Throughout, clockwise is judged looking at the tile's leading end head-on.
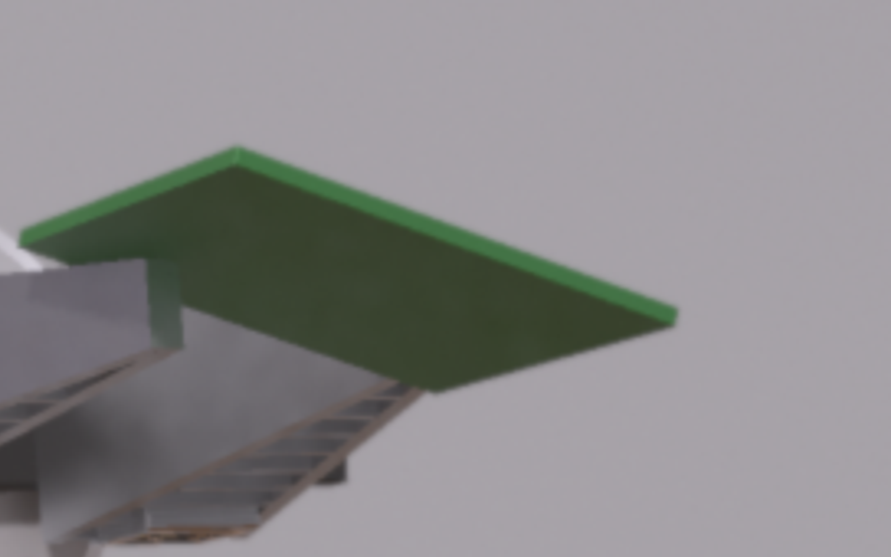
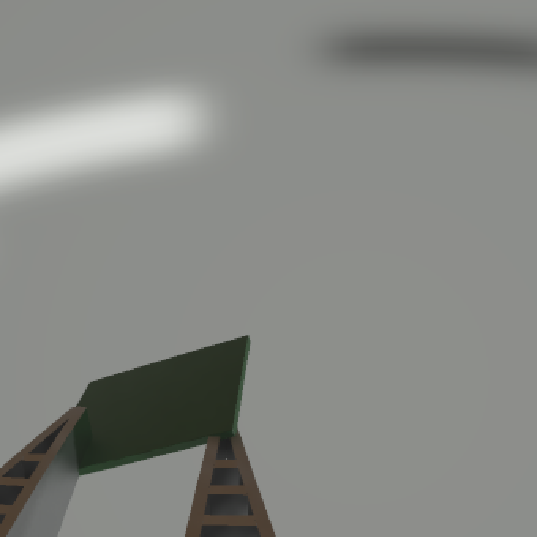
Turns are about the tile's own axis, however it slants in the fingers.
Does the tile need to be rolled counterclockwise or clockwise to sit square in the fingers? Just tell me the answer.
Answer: Counterclockwise
